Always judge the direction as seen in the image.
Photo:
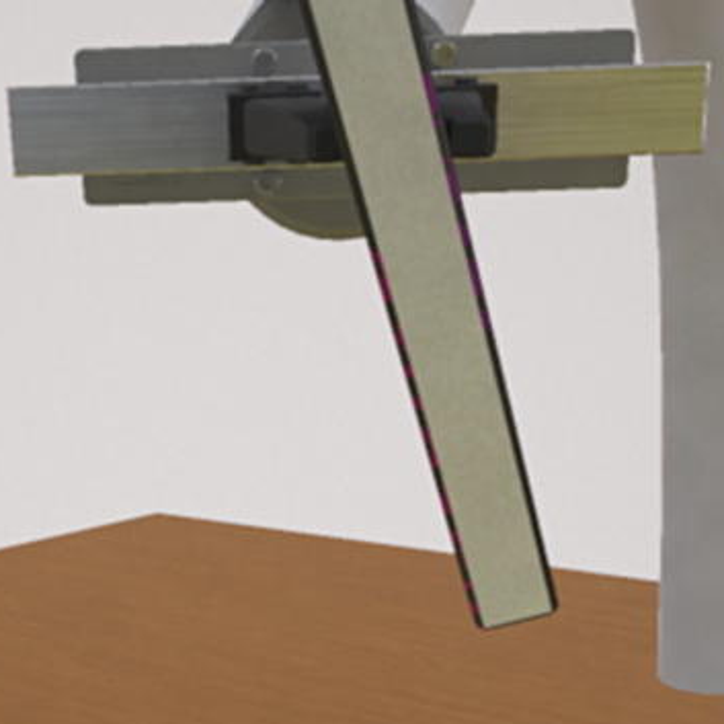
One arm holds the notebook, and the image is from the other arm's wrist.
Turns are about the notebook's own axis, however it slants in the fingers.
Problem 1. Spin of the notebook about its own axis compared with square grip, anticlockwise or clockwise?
Anticlockwise
